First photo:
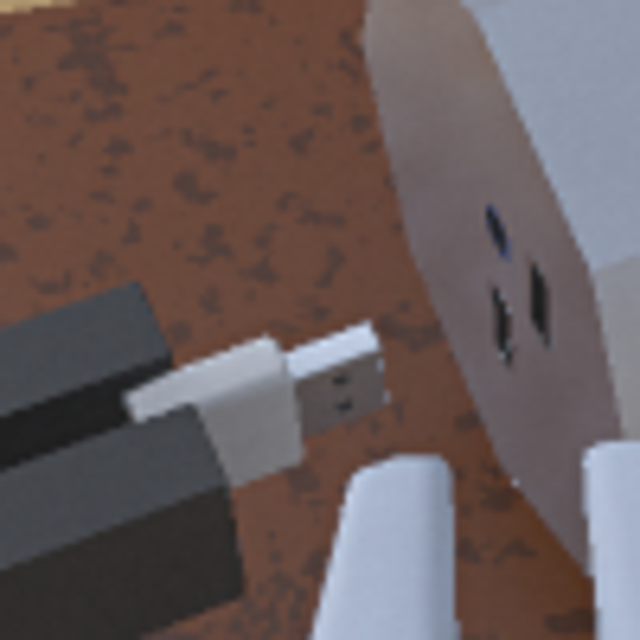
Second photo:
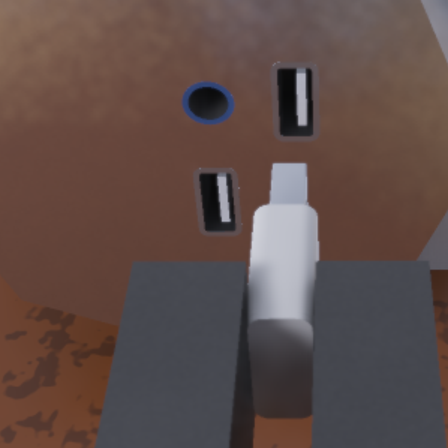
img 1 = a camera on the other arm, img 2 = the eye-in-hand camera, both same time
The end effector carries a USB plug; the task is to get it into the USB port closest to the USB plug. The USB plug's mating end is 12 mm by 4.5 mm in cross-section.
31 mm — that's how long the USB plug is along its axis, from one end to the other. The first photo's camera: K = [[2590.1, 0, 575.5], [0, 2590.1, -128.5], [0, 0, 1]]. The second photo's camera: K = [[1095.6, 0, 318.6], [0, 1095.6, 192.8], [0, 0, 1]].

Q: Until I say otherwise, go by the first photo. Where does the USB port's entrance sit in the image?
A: [539, 303]
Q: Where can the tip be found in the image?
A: [378, 364]
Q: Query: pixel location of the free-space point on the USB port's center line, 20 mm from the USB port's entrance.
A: [395, 358]
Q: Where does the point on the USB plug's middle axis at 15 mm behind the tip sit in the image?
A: [265, 406]
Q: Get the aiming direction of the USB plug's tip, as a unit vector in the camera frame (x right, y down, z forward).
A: [0.90, -0.29, 0.31]
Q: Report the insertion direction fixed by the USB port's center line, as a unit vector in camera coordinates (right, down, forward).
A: [0.90, -0.29, 0.31]
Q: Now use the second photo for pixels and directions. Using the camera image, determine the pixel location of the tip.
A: [290, 196]
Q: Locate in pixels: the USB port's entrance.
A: [295, 102]
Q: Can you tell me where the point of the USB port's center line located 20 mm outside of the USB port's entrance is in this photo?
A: [291, 186]
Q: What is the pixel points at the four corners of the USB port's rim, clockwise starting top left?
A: [276, 67], [312, 67], [313, 136], [280, 136]
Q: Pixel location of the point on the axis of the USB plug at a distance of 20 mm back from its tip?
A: [285, 301]
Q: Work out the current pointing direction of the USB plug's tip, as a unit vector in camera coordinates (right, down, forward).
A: [0.01, -0.64, 0.77]
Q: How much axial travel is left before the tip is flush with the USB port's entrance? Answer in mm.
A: 22.3 mm
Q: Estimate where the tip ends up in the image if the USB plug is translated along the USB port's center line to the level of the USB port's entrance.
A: [295, 102]
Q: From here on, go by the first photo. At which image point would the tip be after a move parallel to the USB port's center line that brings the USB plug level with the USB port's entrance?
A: [539, 303]
